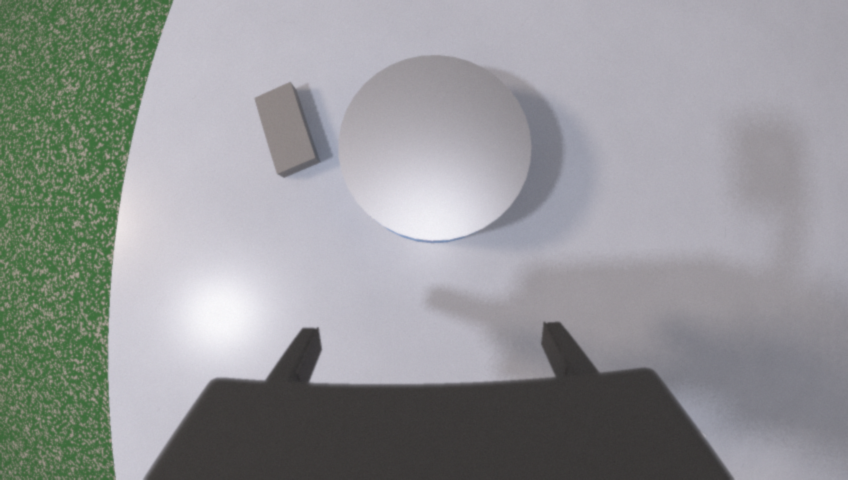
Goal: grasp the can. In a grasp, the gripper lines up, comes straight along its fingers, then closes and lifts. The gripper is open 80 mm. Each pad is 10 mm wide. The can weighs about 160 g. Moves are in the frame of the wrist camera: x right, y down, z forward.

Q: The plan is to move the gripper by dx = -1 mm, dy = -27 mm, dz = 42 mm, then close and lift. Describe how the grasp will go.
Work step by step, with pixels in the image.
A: Open fingertips: (340, 258) and (517, 254)
Their height above the table: 24 mm
Way in: clear.
Between the pads: nothing. They close 3 mm to the side of it.
Answer: The fingers miss it, and close on air.

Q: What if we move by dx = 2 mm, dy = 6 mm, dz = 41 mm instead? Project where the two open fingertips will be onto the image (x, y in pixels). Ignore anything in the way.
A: (345, 331) and (521, 327)

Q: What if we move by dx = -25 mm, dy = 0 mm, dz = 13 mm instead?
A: (267, 328) and (469, 328)
